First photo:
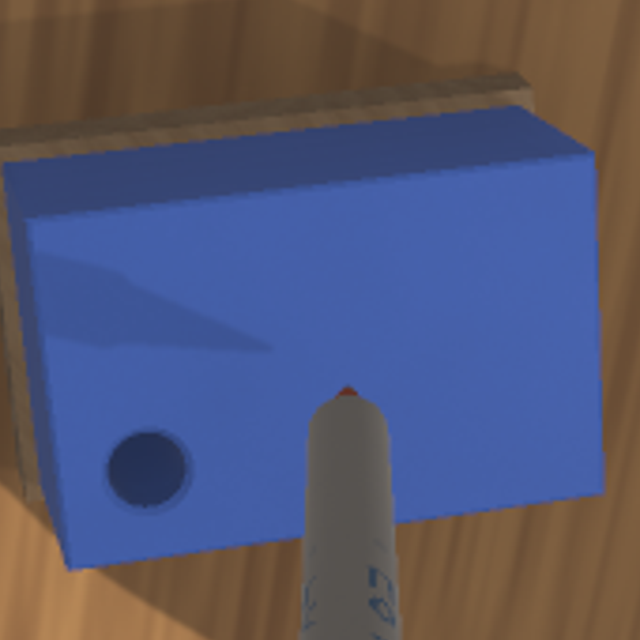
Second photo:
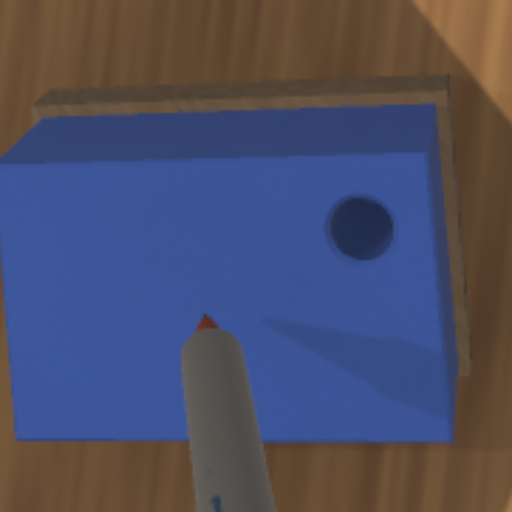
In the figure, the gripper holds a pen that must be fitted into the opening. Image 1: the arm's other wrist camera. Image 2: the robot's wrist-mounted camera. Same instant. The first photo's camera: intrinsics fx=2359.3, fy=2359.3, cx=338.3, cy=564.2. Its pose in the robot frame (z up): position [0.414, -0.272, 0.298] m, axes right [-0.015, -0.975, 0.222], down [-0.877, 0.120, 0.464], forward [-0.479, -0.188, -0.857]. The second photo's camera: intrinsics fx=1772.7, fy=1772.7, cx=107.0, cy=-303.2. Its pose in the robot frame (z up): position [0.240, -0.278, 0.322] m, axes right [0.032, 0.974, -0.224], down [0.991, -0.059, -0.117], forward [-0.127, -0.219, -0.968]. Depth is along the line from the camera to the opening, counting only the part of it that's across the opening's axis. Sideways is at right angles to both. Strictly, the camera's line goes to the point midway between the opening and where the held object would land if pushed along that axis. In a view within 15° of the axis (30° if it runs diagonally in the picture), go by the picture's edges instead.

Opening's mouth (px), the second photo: [361, 230]
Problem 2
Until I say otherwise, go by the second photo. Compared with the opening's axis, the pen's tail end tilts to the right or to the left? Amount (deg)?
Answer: Right, 12°
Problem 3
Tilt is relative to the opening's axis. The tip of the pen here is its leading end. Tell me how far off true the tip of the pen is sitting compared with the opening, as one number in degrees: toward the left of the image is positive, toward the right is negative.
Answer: 12°
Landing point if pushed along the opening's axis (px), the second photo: [214, 298]
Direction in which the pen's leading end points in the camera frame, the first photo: [0.00, -0.36, 0.93]
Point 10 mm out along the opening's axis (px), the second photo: [356, 251]
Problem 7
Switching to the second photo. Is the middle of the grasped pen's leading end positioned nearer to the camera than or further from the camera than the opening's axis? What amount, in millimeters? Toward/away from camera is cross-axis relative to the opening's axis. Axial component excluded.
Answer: Further, 18.9 mm
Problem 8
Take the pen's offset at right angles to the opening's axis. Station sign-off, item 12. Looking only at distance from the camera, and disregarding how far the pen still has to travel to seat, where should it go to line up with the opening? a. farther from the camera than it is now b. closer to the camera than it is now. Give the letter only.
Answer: b
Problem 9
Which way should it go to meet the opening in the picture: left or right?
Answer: Right
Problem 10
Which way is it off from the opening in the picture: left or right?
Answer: Left
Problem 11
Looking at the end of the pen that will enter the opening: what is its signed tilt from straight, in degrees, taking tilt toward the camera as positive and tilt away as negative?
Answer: -5°
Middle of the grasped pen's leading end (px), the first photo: [347, 388]
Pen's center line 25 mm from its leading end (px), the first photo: [348, 457]
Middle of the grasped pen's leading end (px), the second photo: [205, 317]
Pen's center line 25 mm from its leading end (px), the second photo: [215, 381]
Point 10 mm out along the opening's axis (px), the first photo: [159, 499]
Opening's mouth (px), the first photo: [147, 472]
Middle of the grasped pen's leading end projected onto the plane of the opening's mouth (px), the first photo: [332, 368]
